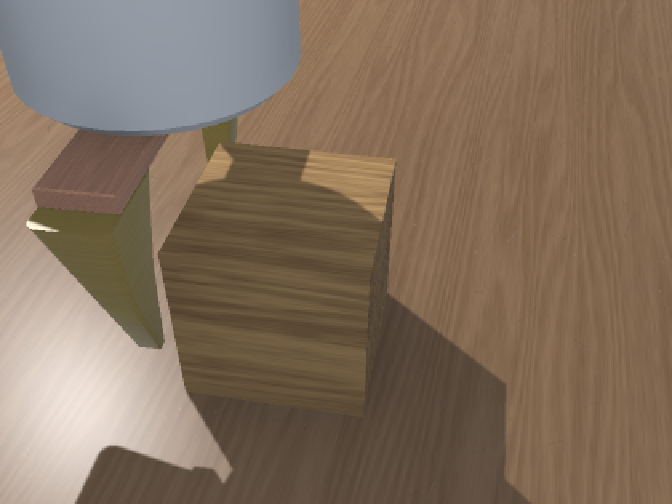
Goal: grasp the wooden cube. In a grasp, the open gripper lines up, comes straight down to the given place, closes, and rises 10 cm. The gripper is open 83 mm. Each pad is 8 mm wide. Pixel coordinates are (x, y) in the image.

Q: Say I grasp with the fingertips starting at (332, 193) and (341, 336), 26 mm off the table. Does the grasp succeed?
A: No
